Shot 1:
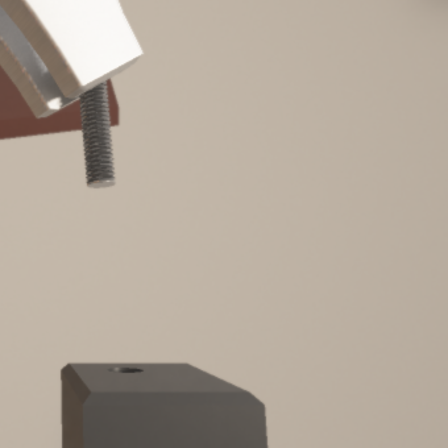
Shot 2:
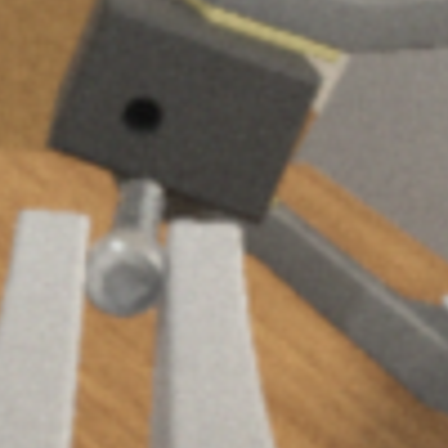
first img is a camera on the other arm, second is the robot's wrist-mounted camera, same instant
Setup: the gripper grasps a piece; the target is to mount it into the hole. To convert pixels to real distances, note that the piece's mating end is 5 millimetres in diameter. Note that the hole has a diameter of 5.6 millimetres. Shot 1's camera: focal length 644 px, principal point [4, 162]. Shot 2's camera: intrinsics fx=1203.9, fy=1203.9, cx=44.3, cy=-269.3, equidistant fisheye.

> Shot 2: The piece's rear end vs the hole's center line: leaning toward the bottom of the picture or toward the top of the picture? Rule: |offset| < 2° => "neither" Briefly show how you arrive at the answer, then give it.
Tip at [141, 200]
20 mm back along its center line: [127, 263]
If it were straight, that would be at [146, 260]
The difference has a component of 3.6 px toward the bottom of the picture
At about 9.76 px/mm, that's 3.6 / 9.76 = 0.4 mm
Its rear end leans asin(0.4 / 20) = 1° that way, so its tip points toward the top of the picture
=> neither
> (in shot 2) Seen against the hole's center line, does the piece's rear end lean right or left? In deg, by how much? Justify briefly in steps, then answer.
Tip at [141, 200]
20 mm back along its center line: [127, 263]
If it were straight, that would be at [146, 260]
The difference has a component of 18.7 px left
At about 10.71 px/mm, that's 18.7 / 10.71 = 1.7 mm
Its rear end leans asin(1.7 / 20) = 5° that way, so its tip points right
=> 5° left
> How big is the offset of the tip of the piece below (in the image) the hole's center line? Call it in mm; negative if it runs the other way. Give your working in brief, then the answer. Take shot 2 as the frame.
Tip at [141, 200], hole at [142, 116]
Gap along the axis ≈ 29.3 mm
Pushed straight in, it lands at [135, 137]
Its miss has a component of 20.6 px toward the bottom of the picture
Scale that way ≈ 7.19 px/mm
Offset = 20.6 / 7.19 = 2.9 mm
=> +2.9
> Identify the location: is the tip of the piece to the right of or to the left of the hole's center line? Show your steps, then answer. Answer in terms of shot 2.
Tip at [141, 200], hole at [142, 116]
Gap along the axis ≈ 29.3 mm
Pushed straight in, it lands at [135, 137]
Its miss has a component of 7.0 px left
Scale that way ≈ 7.52 px/mm
Offset = 7.0 / 7.52 = 0.9 mm
=> Left
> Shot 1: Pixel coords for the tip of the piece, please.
[101, 185]
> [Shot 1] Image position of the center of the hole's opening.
[125, 370]
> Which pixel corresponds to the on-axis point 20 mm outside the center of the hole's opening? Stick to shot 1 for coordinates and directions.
[121, 241]
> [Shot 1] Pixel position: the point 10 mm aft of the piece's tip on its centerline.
[96, 127]
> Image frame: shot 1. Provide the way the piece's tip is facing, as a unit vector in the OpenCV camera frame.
[0.05, 0.97, -0.25]
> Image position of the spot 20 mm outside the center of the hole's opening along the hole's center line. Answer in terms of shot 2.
[147, 154]
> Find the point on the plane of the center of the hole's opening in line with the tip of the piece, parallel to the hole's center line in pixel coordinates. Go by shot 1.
[106, 370]
